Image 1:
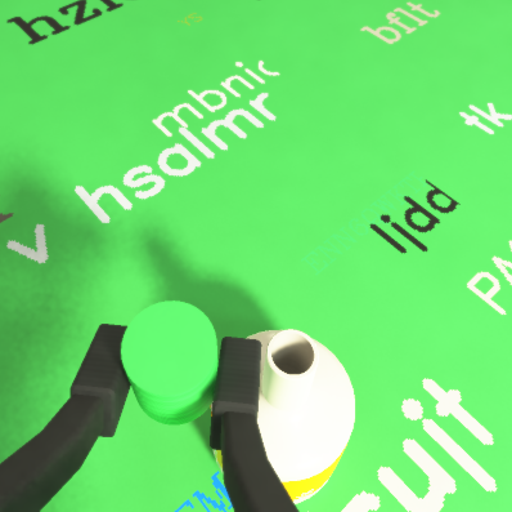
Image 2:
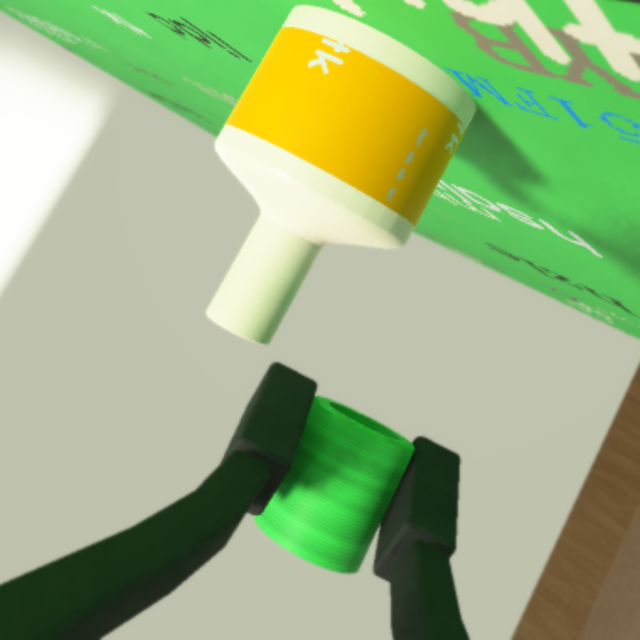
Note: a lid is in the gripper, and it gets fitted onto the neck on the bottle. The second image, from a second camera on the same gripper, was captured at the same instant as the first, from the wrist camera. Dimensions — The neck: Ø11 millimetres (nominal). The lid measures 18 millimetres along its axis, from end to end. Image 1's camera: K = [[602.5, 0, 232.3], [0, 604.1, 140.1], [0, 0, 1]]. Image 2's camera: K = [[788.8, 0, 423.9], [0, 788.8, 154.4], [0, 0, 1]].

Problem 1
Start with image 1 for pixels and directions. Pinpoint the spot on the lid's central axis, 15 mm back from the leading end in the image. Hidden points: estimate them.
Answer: [170, 352]
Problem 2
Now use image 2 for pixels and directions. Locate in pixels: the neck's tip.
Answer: [237, 328]
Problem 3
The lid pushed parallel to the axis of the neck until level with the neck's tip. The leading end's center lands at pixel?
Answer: [371, 408]
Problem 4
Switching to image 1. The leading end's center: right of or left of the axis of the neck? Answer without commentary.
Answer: left
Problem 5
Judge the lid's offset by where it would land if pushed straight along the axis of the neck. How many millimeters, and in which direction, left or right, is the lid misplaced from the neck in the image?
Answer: 23 mm, left
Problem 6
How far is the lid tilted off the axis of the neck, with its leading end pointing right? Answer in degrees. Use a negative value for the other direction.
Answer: 1.1
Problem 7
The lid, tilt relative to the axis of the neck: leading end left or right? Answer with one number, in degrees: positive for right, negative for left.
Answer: 1.1
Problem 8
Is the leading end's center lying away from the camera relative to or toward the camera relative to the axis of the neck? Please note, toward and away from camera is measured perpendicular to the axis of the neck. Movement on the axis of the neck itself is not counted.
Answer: toward
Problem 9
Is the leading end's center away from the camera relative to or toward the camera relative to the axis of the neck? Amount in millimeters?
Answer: toward, 8 mm
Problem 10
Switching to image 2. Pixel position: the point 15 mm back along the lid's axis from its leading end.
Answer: [317, 519]
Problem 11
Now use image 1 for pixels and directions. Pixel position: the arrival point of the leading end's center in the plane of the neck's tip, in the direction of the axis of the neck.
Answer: [177, 384]
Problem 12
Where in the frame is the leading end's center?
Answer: [176, 380]
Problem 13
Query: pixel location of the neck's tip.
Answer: [292, 353]
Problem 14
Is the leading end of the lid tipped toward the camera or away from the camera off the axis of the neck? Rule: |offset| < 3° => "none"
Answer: away
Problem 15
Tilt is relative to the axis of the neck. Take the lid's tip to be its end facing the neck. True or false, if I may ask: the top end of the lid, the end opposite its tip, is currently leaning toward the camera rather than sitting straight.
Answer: True
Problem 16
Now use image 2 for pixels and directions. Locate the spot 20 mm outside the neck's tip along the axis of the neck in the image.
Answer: [172, 447]
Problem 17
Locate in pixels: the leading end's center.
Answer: [364, 420]
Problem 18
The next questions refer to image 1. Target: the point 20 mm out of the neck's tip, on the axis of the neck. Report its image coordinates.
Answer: [303, 306]
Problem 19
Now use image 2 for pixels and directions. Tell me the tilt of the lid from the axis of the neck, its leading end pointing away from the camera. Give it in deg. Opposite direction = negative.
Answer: 4.1
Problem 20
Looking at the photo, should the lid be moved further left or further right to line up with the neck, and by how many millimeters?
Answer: Further left, 24 mm
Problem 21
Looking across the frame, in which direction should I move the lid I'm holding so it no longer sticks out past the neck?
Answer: To the left.
